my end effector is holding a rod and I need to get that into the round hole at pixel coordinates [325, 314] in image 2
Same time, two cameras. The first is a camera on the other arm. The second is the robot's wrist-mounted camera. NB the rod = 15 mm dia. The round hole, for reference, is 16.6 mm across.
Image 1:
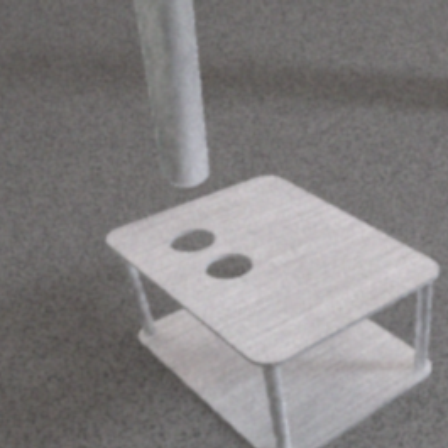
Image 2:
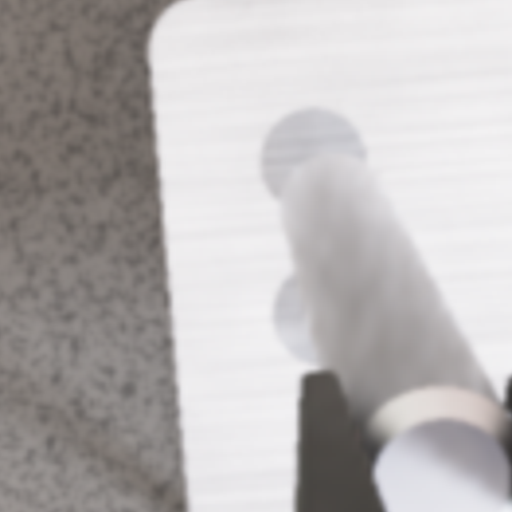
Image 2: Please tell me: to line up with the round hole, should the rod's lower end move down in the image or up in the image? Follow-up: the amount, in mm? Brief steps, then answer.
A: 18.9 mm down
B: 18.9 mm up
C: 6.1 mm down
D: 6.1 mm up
Tip at (332, 203), round hole at (325, 314)
Gap along the axis ≈ 24.9 mm
Pushed straight in, it lands at (320, 190)
Its miss has a component of 123.7 px up in the image
Scale that way ≈ 6.53 px/mm
Offset = 123.7 / 6.53 = 18.9 mm
=> A
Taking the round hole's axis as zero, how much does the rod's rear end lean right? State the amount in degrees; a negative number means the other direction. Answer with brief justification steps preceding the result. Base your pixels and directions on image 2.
Tip at (332, 203)
50 mm back along its center line: (374, 311)
If it were straight, that would be at (363, 240)
The difference has a component of 12.0 px right
At about 9.21 px/mm, that's 12.0 / 9.21 = 1.3 mm
Its rear end leans asin(1.3 / 50) = 1° that way, so its tip points left
=> 1
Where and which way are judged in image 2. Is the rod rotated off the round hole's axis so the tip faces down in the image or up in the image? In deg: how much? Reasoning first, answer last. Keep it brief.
Tip at (332, 203)
50 mm back along its center line: (374, 311)
If it were straight, that would be at (363, 240)
The difference has a component of 72.0 px down in the image
At about 9.2 px/mm, that's 72.0 / 9.2 = 7.8 mm
Its rear end leans asin(7.8 / 50) = 9° that way, so its tip points up in the image
=> Up, 9 deg
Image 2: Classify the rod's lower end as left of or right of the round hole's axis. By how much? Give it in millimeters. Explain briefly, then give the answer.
Tip at (332, 203), round hole at (325, 314)
Gap along the axis ≈ 24.9 mm
Pushed straight in, it lands at (320, 190)
Its miss has a component of 5.7 px left
Scale that way ≈ 6.53 px/mm
Offset = 5.7 / 6.53 = 0.9 mm
=> Left, 0.9 mm
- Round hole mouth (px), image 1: (228, 265)
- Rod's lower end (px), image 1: (186, 177)
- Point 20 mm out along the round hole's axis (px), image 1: (218, 212)
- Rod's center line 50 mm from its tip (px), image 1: (164, 11)
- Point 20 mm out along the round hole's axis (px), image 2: (335, 334)
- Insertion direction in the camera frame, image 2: [0.03, -0.06, 1.00]
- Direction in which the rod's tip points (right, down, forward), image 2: [0.00, -0.22, 0.98]
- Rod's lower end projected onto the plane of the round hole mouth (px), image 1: (201, 244)
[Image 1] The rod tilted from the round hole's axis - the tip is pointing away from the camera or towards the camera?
Away
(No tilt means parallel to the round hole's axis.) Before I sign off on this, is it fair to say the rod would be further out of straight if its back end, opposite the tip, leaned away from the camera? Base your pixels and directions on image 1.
No
